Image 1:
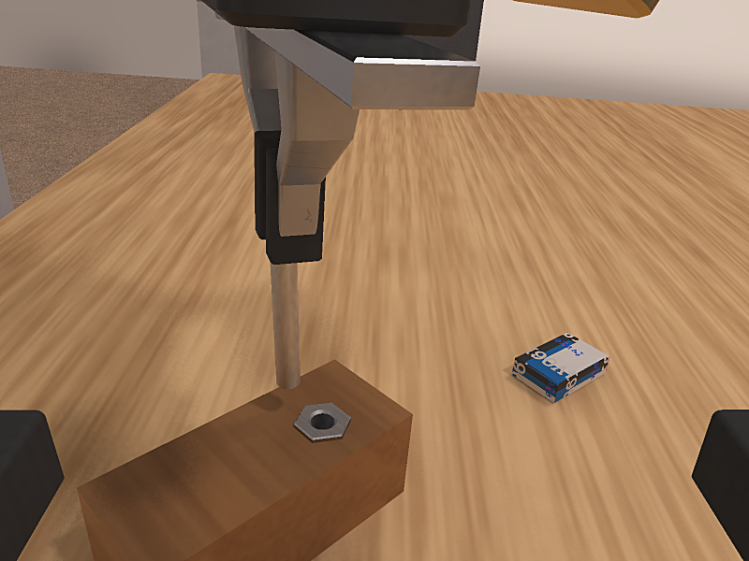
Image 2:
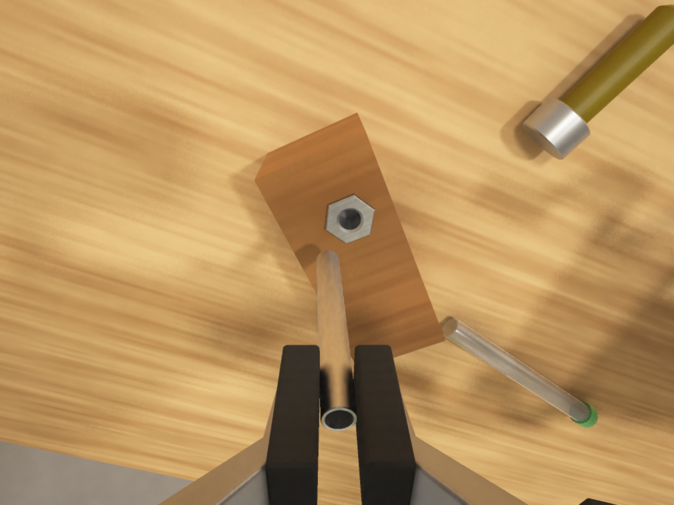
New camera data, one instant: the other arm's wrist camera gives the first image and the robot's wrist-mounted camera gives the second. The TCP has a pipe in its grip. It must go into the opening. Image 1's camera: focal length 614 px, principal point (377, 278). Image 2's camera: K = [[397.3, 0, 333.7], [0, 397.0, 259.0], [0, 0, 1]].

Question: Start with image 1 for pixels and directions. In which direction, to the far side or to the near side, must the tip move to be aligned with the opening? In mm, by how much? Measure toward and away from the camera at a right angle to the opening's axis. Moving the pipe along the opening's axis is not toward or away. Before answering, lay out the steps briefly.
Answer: Image 1: tip at (288, 381), opening at (322, 419)
Image 2: tip at (327, 260), opening at (350, 220)
Let g be the gap along the axis, d the offset away from image 1's camera, and s the offset to the right in image 1
s ≈ -10.0 mm
In image 1 it looks 10.7 mm out along the axis: 0.75 g + 0.66 d + 0.02 s = 10.7
In image 2 it looks -8.4 mm across the axis (right is positive): -0.91 d + 0.41 s = -8.4
Solving: g = 10.4 mm, d = 4.7 mm
Answer: Near side, 4.7 mm
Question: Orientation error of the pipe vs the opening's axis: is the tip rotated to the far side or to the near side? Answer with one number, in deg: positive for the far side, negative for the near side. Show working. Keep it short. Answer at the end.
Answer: If it were straight, the pipe would be seen about 52° from end-on
It's seen about 50° from end-on
Its back end leans 52 - 50 = 2° to the near side, so its tip points to the far side
Answer: 2
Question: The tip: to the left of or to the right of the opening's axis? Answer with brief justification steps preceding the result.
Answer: Tip at (288, 381), opening at (322, 419)
Gap along the axis ≈ 10.4 mm
Pushed straight in, it lands at (288, 409)
Its miss has a component of 34.4 px left
Scale that way ≈ 3.44 px/mm
Offset = 34.4 / 3.44 = 10.0 mm
Answer: Left
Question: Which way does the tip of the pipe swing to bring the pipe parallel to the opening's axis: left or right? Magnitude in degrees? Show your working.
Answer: Tip at (288, 381)
30 mm back along its center line: (284, 292)
If it were straight, that would be at (287, 290)
The difference has a component of 2.7 px left
At about 3.84 px/mm, that's 2.7 / 3.84 = 0.7 mm
Its back end leans asin(0.7 / 30) = 1° that way, so its tip points right
Answer: Left, 1 degree
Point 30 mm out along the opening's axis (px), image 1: (325, 333)
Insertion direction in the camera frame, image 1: [-0.06, 0.88, 0.48]
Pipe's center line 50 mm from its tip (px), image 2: (337, 393)
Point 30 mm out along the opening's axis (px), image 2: (357, 269)
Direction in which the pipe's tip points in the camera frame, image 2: [-0.05, -0.51, 0.86]
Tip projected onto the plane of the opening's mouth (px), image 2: (327, 244)
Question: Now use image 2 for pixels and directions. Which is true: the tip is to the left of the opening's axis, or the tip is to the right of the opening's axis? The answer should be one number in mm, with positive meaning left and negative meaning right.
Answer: 7.8
